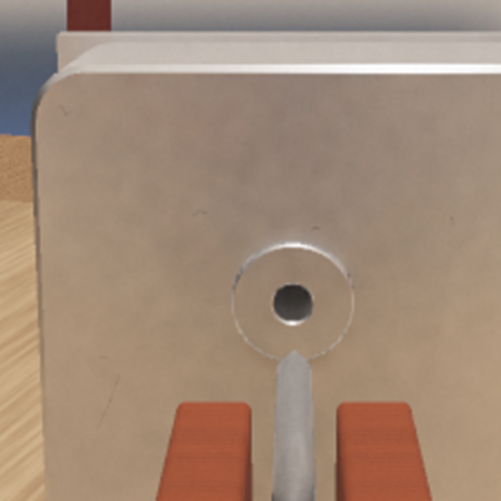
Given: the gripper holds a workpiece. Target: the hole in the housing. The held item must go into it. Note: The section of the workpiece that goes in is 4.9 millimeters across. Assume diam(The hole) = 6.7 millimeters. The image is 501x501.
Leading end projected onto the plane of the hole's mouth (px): [294, 299]
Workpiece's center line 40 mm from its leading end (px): [293, 479]
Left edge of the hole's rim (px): [272, 303]
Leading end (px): [294, 352]
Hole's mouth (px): [292, 303]
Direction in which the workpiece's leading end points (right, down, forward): [0.00, -0.18, 0.98]
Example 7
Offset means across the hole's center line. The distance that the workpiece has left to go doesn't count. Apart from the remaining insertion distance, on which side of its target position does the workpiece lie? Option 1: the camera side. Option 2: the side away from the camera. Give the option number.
1
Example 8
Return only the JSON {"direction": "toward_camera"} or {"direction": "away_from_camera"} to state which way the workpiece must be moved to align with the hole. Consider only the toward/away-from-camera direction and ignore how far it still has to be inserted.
{"direction": "away_from_camera"}
